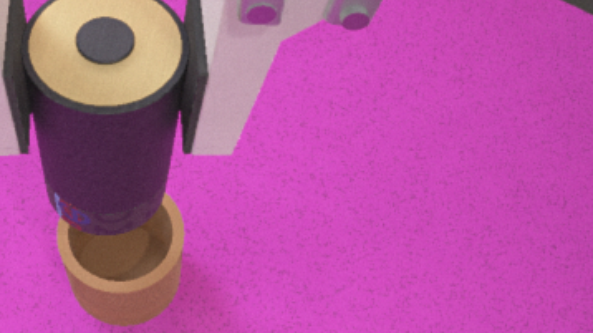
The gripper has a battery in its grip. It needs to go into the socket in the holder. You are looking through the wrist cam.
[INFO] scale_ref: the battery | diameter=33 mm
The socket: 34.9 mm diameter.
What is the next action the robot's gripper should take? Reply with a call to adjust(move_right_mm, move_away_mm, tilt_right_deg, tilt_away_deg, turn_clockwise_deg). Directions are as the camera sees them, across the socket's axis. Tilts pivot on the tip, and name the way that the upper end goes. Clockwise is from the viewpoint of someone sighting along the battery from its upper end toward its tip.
adjust(2.4, 3.3, -3, 3, 0)
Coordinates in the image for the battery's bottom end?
(105, 180)
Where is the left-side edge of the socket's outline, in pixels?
(68, 238)
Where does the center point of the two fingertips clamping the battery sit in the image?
(105, 107)
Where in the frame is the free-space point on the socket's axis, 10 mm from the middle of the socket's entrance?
(118, 219)
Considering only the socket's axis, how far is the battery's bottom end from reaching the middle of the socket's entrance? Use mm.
42 mm
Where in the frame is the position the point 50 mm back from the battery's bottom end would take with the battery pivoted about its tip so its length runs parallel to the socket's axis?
(90, 67)
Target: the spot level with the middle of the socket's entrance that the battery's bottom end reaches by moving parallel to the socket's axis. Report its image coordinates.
(114, 241)
